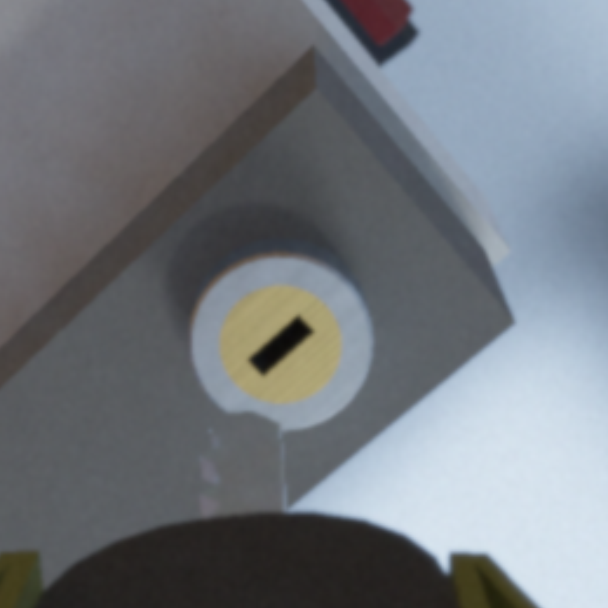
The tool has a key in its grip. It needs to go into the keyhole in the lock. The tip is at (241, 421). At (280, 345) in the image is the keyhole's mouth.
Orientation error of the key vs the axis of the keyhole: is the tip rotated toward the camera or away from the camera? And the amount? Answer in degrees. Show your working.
Tip at (241, 421)
20 mm back along its center line: (241, 540)
If it were straight, that would be at (232, 530)
The difference has a component of 9.4 px away from the camera
At about 12.6 px/mm, that's 9.4 / 12.6 = 0.7 mm
Its rear end leans asin(0.7 / 20) = 2° that way, so its tip points toward the camera
Answer: 2 degrees toward

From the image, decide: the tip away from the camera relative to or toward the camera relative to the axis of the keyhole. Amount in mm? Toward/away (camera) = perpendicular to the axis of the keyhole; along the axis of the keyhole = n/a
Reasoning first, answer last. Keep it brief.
Tip at (241, 421), keyhole at (280, 345)
Gap along the axis ≈ 27.9 mm
Pushed straight in, it lands at (250, 314)
Its miss has a component of 29.0 px toward the camera
Scale that way ≈ 9.61 px/mm
Offset = 29.0 / 9.61 = 3.0 mm
Answer: 3.0 mm toward

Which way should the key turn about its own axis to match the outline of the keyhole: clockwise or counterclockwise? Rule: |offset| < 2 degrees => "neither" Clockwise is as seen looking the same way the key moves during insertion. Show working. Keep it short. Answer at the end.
Across its tip, its midline runs from (230, 422) to (253, 420)
Matched to the keyhole, that would run from (233, 429) to (250, 414)
So it's rolled about 37° clockwise
Answer: Counterclockwise

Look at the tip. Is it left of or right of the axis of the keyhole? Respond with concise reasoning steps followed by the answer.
Tip at (241, 421), keyhole at (280, 345)
Gap along the axis ≈ 27.9 mm
Pushed straight in, it lands at (250, 314)
Its miss has a component of 31.3 px left
Scale that way ≈ 9.93 px/mm
Offset = 31.3 / 9.93 = 3.2 mm
Answer: Left

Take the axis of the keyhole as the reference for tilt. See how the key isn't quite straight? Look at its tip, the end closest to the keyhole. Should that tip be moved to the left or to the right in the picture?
Right

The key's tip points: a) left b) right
a

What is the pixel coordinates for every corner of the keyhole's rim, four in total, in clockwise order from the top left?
(246, 359), (298, 313), (315, 331), (263, 377)

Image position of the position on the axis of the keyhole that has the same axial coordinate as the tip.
(277, 457)
